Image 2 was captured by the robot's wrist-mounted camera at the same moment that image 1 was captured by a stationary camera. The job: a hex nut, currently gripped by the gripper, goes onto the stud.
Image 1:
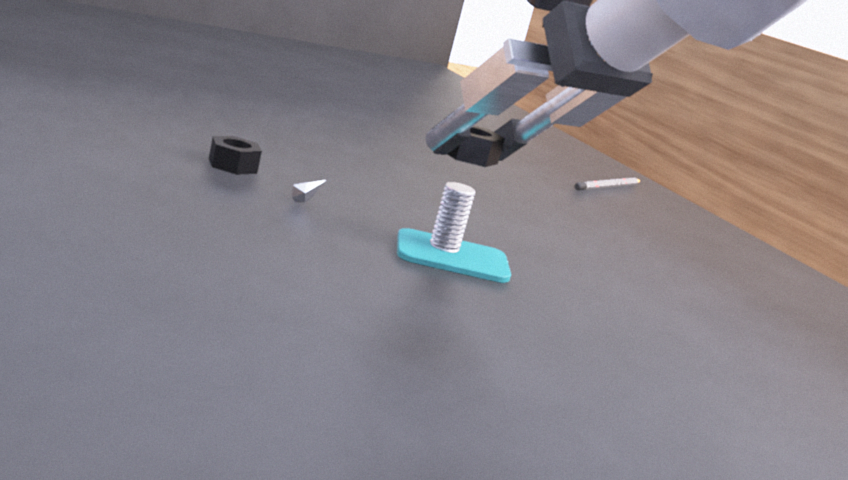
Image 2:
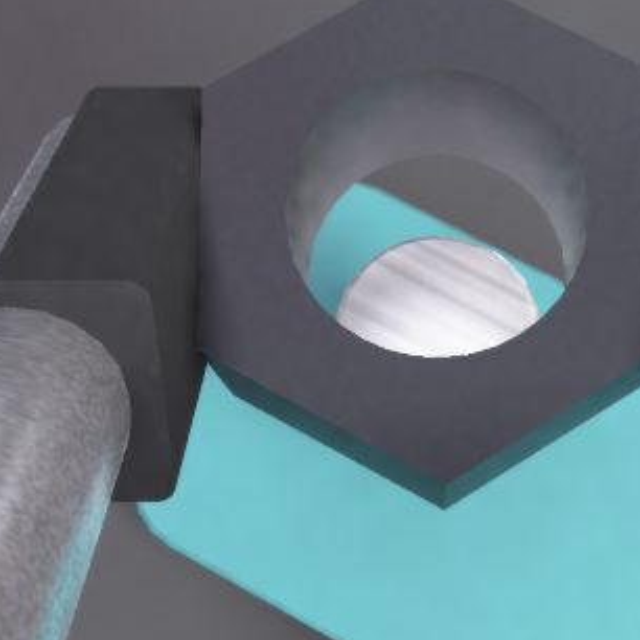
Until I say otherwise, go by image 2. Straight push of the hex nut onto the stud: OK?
Yes. It's lined up and straight, so push it straight on.
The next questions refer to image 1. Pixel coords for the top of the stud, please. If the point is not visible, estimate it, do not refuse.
(460, 187)
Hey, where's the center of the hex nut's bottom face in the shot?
(468, 157)
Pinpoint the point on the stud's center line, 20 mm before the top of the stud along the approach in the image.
(468, 157)
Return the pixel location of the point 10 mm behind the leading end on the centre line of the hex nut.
(473, 142)
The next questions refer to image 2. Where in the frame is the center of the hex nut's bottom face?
(437, 275)
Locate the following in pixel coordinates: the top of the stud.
(436, 331)
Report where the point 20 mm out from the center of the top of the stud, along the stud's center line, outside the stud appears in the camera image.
(435, 274)
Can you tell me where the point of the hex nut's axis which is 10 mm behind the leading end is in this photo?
(437, 238)
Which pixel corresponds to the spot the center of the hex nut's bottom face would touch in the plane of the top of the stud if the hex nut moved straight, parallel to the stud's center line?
(438, 331)
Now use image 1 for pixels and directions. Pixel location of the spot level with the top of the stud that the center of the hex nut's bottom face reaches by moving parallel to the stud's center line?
(460, 187)
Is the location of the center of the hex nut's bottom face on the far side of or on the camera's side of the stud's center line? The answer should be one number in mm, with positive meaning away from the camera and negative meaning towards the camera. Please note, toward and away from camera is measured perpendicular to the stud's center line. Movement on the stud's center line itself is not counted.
0.1
